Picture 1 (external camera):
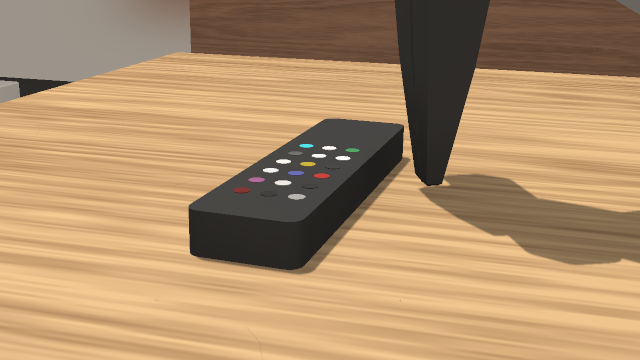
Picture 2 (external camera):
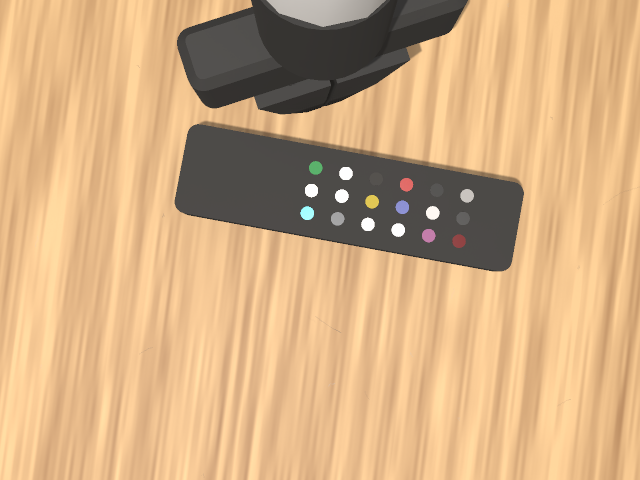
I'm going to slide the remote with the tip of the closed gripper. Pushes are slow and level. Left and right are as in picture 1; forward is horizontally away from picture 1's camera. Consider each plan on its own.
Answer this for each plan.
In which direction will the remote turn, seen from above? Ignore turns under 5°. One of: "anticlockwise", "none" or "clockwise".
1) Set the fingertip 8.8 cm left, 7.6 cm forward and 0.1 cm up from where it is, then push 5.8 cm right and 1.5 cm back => clockwise
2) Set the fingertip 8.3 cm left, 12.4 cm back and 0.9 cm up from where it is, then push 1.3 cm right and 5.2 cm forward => none
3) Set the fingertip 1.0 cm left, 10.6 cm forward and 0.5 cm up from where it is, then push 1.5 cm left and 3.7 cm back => none
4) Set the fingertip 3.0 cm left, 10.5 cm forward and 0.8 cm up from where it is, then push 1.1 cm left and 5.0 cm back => none
